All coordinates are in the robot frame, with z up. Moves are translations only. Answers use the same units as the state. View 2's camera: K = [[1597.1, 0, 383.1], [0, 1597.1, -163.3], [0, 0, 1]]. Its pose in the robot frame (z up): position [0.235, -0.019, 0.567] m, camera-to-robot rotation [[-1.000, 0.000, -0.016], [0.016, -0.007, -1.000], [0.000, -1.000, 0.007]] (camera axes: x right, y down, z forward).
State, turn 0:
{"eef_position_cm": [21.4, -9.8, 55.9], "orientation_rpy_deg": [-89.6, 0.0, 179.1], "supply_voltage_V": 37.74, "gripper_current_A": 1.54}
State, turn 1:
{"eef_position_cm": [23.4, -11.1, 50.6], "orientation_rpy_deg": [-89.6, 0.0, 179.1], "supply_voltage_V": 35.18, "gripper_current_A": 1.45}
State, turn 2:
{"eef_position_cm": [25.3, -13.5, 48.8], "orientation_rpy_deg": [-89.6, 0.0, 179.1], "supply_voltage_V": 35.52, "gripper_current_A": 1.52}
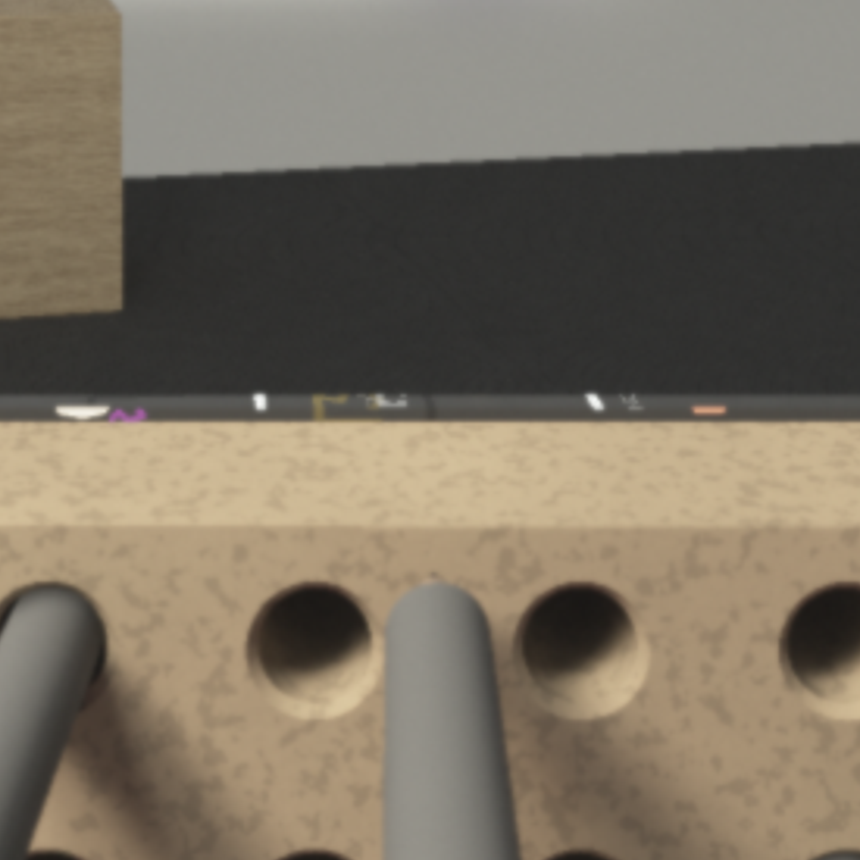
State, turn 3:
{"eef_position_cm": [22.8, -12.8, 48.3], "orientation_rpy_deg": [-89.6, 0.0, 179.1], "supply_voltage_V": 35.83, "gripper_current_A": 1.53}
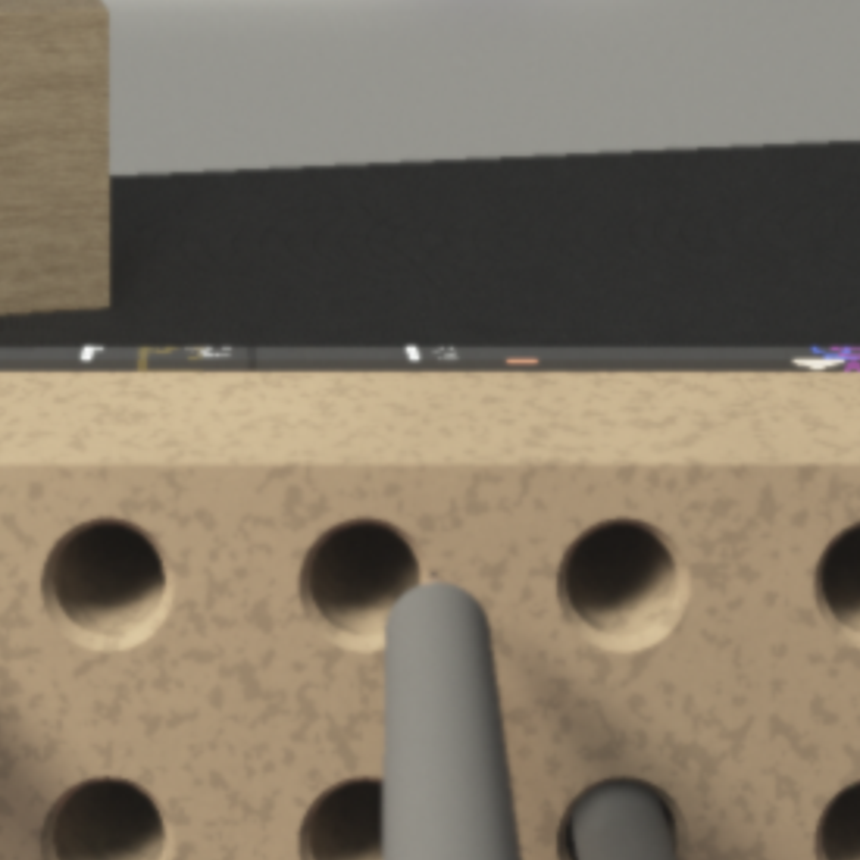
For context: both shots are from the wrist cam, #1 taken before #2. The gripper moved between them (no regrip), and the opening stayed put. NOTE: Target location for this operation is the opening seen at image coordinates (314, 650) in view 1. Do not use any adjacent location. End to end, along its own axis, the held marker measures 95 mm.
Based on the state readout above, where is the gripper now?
[22.8, -12.8, 48.3]
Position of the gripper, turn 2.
[25.3, -13.5, 48.8]
